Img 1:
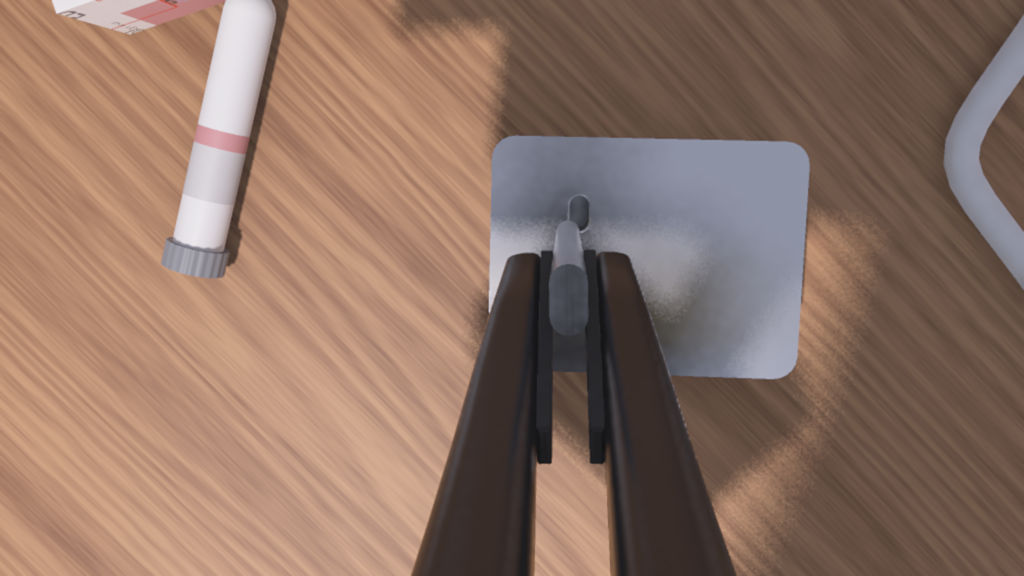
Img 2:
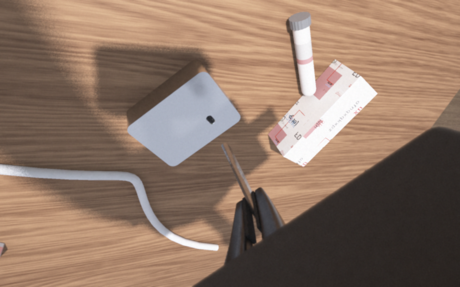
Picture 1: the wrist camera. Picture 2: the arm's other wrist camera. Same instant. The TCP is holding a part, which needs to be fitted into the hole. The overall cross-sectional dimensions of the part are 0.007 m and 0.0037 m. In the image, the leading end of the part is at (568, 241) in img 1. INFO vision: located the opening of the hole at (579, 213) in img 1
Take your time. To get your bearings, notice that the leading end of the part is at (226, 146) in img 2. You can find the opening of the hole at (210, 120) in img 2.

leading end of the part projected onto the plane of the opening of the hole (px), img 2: (211, 115)
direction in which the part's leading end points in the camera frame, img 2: [-0.30, -0.60, 0.74]
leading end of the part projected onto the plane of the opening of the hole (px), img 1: (567, 227)

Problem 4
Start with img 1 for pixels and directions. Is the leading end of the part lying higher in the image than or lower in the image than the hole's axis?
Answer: lower

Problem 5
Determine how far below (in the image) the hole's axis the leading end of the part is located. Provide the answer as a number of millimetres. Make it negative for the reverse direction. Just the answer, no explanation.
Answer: 2.7
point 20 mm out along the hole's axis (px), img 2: (218, 137)
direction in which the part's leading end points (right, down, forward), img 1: [0.05, -0.13, 0.99]
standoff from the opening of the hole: 34.2 mm

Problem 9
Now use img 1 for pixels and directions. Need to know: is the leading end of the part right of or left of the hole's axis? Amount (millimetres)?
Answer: left, 2.3 mm

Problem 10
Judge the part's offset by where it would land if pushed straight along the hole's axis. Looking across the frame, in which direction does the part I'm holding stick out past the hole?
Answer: To the left.
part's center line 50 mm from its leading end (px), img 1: (568, 279)
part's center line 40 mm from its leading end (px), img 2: (250, 198)
